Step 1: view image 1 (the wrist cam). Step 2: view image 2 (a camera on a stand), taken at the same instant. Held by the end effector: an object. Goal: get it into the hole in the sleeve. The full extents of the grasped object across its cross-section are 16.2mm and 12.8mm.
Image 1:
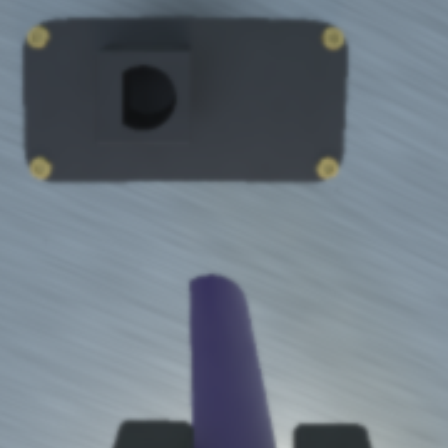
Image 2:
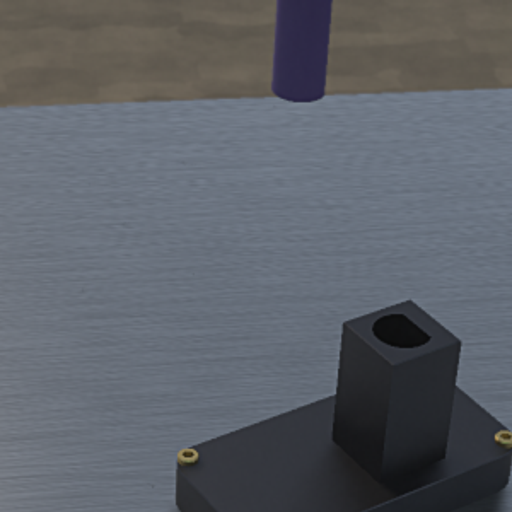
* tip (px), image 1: (210, 309)
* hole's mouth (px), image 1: (142, 98)
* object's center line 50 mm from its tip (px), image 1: (219, 404)
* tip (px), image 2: (298, 89)
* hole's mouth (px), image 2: (402, 330)
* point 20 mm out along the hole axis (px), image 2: (408, 276)
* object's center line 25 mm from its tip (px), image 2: (304, 11)
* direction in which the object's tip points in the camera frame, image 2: [-0.06, 0.80, 0.60]
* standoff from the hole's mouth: 68.6 mm
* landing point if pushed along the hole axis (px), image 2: (284, 284)
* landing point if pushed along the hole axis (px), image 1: (204, 233)

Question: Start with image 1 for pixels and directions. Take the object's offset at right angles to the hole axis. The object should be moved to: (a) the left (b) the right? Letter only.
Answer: a

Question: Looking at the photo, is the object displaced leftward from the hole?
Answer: No

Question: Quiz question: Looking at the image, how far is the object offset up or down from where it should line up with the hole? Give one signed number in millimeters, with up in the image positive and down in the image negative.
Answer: -39.2 mm

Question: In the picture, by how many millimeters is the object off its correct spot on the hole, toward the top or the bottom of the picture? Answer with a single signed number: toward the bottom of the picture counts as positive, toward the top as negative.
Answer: +39.2 mm
